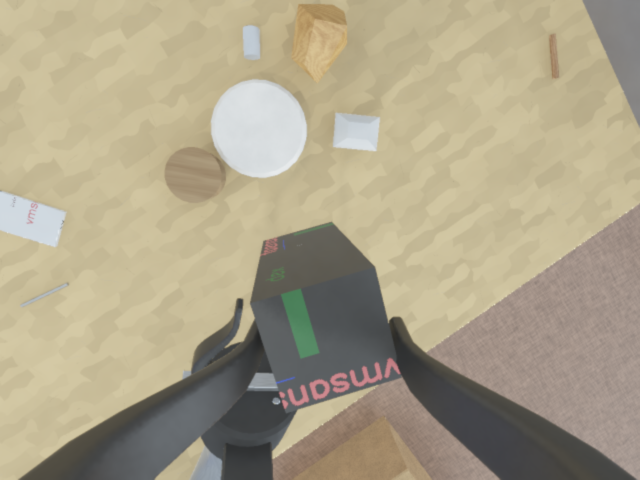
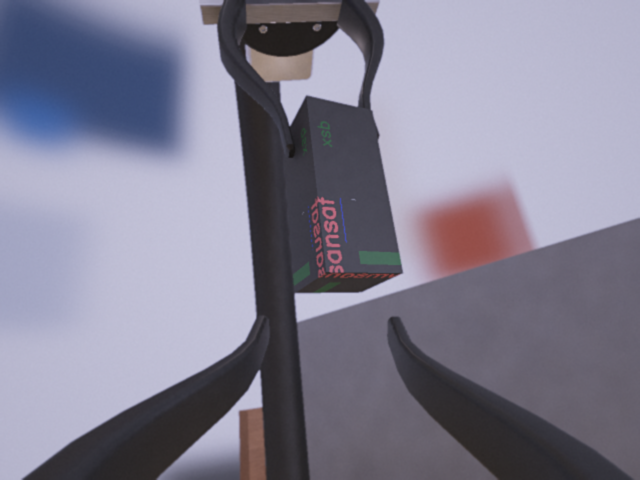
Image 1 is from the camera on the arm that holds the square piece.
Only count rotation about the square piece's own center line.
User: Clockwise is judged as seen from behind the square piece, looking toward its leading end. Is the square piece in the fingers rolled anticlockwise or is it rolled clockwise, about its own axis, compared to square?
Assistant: Anticlockwise
